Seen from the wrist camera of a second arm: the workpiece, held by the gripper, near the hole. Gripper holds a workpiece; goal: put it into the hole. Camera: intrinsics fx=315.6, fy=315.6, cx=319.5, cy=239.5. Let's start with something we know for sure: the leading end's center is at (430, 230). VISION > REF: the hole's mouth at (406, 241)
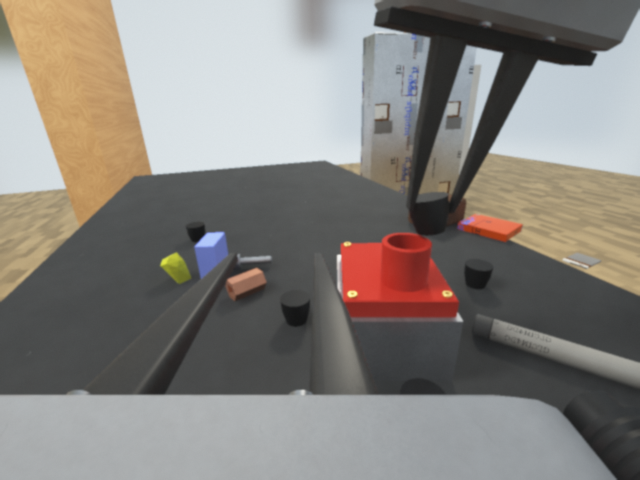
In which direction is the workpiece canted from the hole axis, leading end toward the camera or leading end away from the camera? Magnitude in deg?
Toward, 2 degrees

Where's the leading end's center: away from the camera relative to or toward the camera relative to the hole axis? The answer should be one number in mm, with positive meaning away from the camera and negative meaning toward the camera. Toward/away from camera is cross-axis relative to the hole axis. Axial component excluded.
+11.7

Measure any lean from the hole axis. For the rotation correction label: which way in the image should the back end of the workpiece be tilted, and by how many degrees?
Right, 12°

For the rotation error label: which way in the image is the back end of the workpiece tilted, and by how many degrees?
Left, 12°

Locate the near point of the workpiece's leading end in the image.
(430, 235)

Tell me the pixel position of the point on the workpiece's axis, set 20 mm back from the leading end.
(427, 201)

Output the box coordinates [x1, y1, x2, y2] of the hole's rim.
[387, 234, 426, 249]

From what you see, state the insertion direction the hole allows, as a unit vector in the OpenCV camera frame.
[0.03, 0.92, 0.39]

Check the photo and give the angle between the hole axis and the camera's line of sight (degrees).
67 degrees

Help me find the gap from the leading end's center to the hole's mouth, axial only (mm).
4.2 mm

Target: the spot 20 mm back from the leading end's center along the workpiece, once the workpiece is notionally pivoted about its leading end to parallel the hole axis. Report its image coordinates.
(434, 201)

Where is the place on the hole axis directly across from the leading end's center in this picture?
(407, 235)

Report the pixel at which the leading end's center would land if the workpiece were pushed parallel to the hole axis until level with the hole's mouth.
(430, 236)
